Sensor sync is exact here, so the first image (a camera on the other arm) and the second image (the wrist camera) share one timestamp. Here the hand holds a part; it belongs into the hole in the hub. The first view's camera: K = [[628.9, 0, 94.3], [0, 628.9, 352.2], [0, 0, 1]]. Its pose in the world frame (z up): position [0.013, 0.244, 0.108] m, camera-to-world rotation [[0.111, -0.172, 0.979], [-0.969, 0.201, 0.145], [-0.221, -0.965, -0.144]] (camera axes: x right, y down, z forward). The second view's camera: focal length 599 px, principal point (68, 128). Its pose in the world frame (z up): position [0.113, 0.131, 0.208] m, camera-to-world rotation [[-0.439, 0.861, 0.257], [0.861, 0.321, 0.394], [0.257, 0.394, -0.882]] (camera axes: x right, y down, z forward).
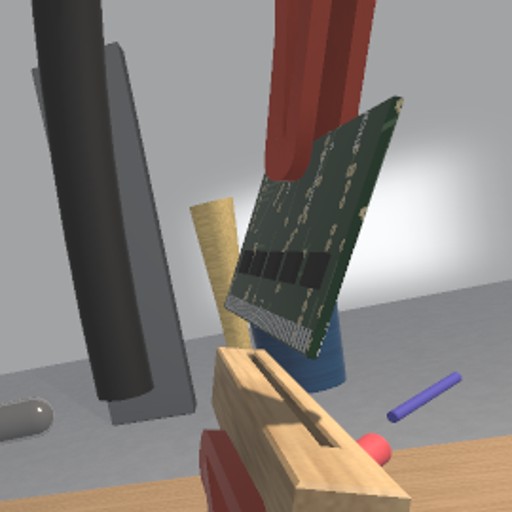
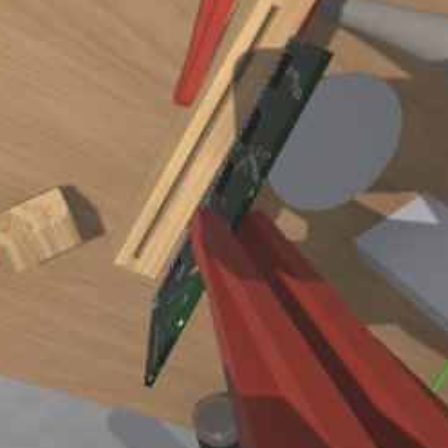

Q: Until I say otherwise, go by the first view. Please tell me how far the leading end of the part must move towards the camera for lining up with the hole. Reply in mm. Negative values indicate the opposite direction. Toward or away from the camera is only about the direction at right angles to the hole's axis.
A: 3.7
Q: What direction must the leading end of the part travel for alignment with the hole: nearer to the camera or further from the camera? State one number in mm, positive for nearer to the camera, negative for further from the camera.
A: 3.7
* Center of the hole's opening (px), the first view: (277, 384)
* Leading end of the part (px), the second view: (219, 177)
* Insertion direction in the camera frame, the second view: [-0.01, -0.29, 0.96]
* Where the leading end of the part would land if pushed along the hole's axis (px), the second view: (209, 162)
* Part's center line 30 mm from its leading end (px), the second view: (227, 220)
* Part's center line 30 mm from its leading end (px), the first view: (301, 183)
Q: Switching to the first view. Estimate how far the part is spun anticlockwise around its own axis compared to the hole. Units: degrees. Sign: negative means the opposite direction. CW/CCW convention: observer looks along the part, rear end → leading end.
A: 3
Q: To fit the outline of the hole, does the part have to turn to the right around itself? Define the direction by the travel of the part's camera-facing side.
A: No
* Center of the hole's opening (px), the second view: (202, 141)
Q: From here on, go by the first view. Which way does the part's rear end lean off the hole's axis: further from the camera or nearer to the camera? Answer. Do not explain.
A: Further
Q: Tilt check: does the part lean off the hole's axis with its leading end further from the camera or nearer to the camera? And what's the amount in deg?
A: Nearer, 3 degrees
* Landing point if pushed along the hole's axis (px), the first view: (250, 377)
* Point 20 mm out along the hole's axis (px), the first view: (289, 286)
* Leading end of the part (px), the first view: (256, 326)
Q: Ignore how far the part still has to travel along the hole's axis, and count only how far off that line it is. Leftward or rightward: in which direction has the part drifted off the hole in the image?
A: Leftward
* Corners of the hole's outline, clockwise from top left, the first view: (246, 352), (254, 352), (334, 443), (320, 442)
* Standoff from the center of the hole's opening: 11.1 mm
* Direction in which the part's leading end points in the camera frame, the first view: [-0.26, 0.95, 0.17]
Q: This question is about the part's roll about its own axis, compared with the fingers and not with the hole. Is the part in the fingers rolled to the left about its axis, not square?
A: Yes
